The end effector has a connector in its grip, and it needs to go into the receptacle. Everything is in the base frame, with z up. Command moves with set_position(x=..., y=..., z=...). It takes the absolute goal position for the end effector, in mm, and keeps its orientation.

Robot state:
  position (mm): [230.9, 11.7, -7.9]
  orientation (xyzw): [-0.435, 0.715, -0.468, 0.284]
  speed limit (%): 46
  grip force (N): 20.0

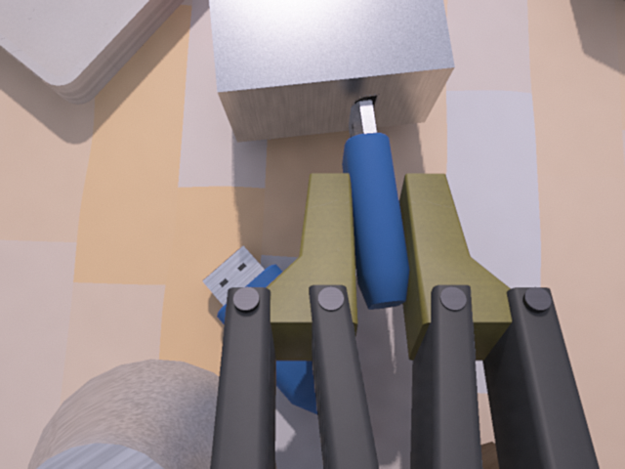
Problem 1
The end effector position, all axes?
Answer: [230.9, 11.7, -7.9]
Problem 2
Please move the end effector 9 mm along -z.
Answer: set_position(x=230.9, y=11.7, z=-16.9)
